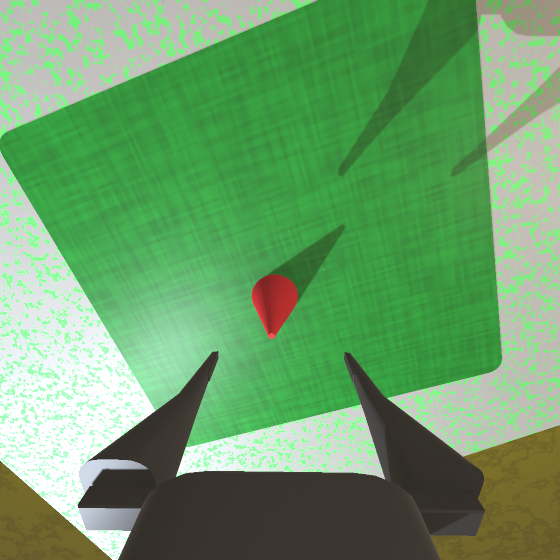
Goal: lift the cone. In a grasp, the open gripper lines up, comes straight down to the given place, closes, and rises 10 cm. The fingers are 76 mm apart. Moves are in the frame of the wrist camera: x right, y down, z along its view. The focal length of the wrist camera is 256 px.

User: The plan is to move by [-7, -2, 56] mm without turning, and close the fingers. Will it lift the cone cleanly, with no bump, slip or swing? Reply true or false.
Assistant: false

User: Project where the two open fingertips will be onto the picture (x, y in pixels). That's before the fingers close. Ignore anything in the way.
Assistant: [227, 331] and [319, 332]
